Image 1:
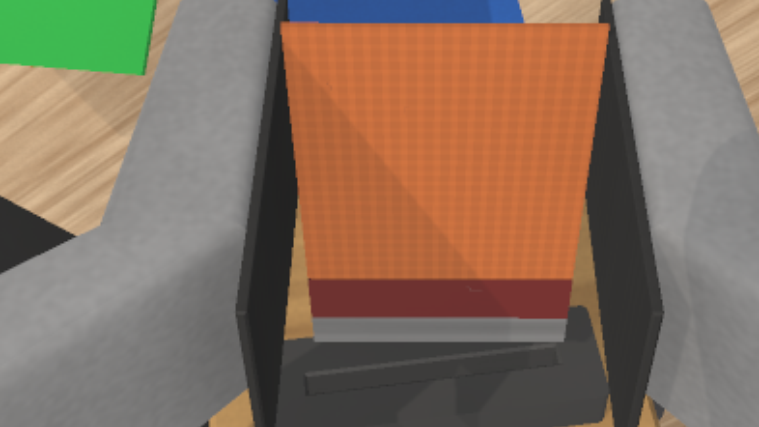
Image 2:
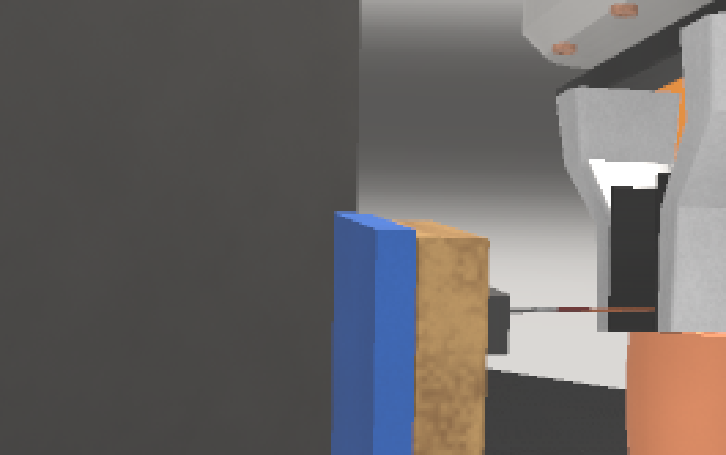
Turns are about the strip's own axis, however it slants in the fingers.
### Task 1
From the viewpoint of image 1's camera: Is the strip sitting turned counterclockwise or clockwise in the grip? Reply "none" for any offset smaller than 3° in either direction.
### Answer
none
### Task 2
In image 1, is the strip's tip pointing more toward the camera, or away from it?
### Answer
Away
